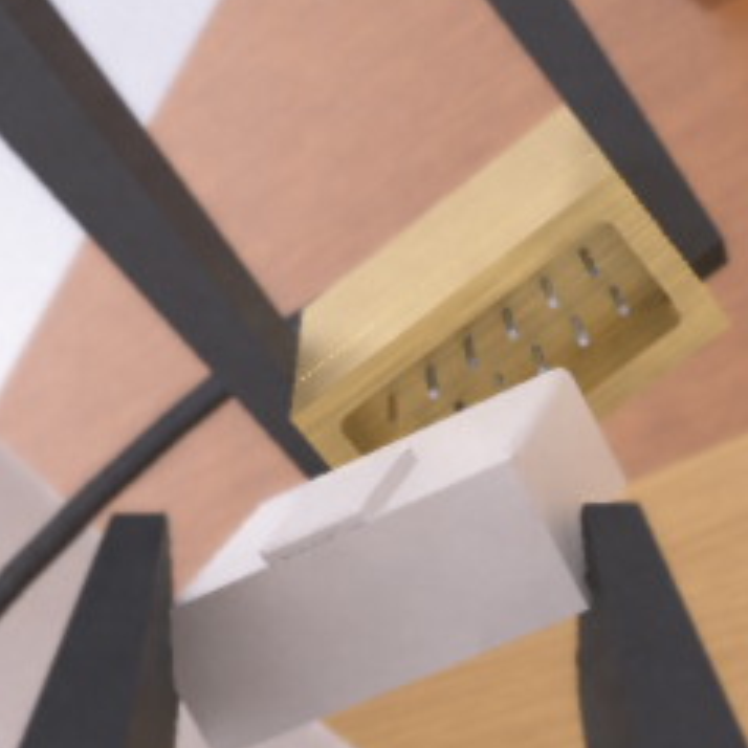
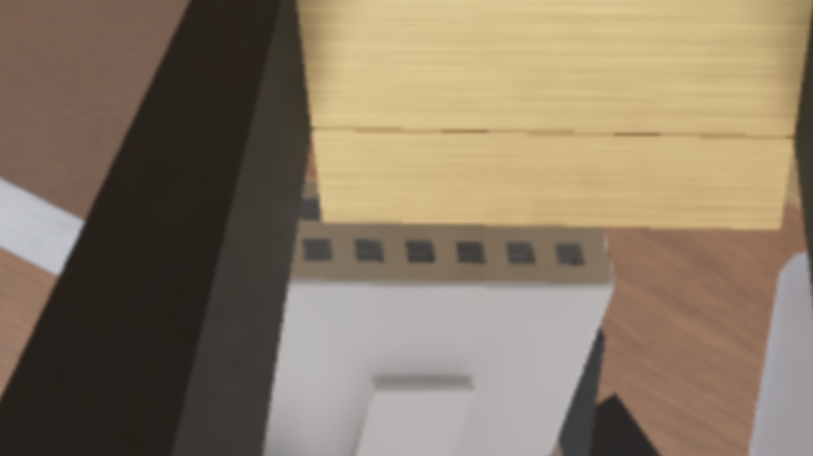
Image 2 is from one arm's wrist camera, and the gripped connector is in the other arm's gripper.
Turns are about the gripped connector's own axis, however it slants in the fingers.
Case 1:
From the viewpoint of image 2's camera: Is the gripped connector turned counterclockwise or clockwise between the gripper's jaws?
clockwise
